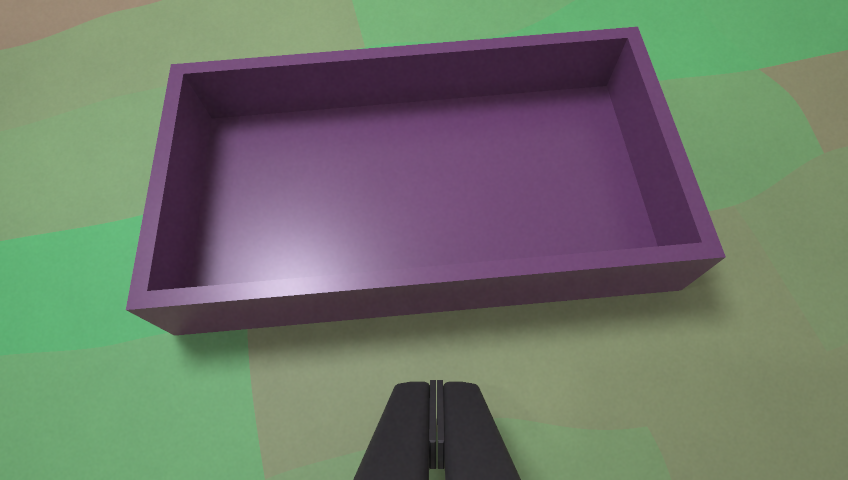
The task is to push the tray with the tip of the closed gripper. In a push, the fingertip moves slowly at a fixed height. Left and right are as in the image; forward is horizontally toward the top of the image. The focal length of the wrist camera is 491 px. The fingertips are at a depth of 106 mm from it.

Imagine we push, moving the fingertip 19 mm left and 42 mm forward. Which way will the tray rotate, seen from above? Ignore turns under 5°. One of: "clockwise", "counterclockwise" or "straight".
clockwise
